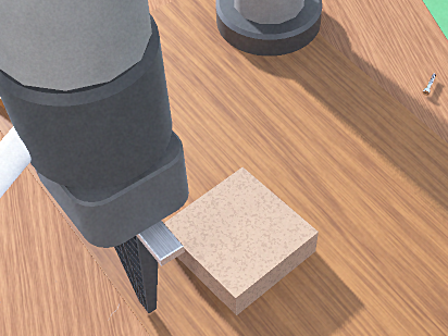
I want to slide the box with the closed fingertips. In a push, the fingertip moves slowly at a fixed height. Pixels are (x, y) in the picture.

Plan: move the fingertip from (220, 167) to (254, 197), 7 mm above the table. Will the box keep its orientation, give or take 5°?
No
